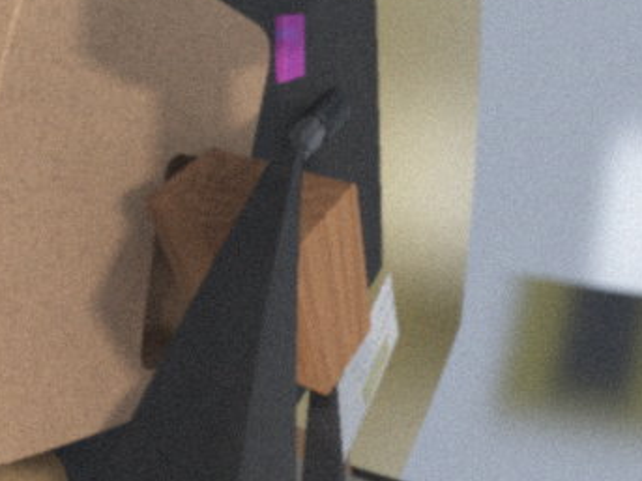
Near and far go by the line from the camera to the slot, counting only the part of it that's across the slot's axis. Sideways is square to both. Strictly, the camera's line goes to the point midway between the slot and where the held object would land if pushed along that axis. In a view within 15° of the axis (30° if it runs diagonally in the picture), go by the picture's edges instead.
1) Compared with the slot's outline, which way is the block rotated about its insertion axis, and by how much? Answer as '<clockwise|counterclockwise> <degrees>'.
counterclockwise 39.3
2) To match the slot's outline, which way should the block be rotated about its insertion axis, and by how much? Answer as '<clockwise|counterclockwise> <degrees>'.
clockwise 39.3
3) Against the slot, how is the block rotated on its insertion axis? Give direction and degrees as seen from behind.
Anticlockwise 39.3°
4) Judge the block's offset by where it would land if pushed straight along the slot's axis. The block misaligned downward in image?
No
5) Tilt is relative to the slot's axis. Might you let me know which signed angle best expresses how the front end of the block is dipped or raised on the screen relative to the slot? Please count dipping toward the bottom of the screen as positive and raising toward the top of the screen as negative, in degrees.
-4.8°
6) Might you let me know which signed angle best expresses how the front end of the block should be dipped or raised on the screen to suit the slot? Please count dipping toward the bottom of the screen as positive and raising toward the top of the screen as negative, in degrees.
+4.8°
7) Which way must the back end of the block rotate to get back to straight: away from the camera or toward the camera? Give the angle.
Away from the camera, 3.5°
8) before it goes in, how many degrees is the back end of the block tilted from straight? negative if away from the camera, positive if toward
+3.5°
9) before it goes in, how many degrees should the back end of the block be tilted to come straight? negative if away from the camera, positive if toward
-3.5°
